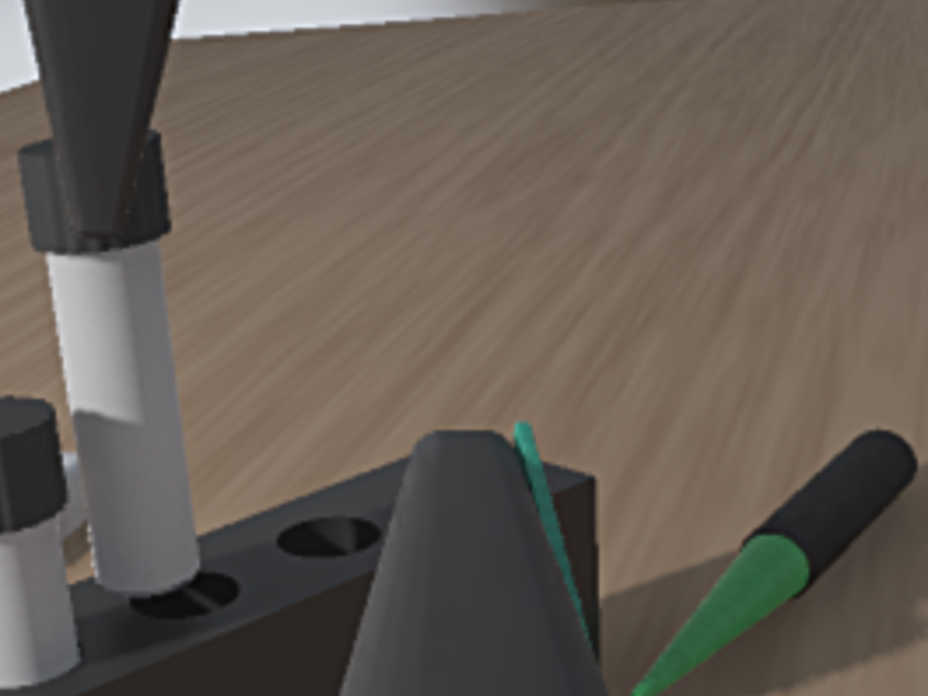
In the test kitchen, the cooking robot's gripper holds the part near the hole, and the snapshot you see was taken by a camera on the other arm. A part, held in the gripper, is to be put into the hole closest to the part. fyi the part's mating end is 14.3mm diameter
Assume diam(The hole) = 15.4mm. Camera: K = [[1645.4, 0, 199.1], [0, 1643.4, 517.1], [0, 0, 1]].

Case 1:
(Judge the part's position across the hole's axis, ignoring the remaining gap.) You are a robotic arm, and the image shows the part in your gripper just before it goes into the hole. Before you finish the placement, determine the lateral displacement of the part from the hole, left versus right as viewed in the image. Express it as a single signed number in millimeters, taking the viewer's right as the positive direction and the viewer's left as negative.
-5 mm
